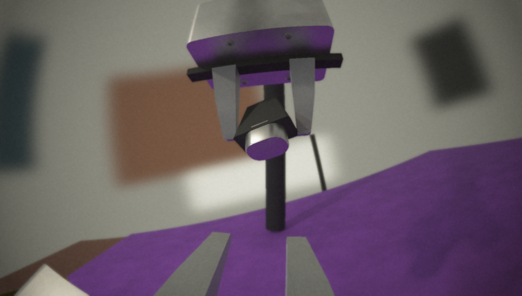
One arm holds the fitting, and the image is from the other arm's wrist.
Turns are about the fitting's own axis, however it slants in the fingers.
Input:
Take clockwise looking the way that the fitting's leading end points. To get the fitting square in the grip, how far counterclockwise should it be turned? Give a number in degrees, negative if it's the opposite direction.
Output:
19
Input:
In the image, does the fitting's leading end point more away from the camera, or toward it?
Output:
Toward
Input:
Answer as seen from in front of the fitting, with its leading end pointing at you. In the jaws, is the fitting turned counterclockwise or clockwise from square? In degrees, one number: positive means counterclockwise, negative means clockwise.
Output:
19
